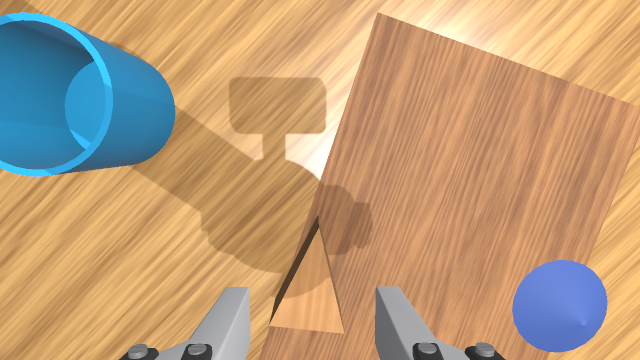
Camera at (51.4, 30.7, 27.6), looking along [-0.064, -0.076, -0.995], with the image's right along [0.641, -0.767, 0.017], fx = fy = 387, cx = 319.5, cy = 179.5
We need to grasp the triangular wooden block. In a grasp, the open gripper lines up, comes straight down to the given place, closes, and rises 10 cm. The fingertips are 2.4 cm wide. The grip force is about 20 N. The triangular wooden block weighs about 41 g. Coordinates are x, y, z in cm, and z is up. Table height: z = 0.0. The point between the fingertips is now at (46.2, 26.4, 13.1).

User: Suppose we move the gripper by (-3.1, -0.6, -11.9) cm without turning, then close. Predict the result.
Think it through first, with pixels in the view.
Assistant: Open fingertips: (256, 277) and (326, 277)
Their height above the table: 1.1 cm
Way in: a finger hits the triangular wooden block at (330, 276).
Answer: A finger hits the triangular wooden block on the way in.
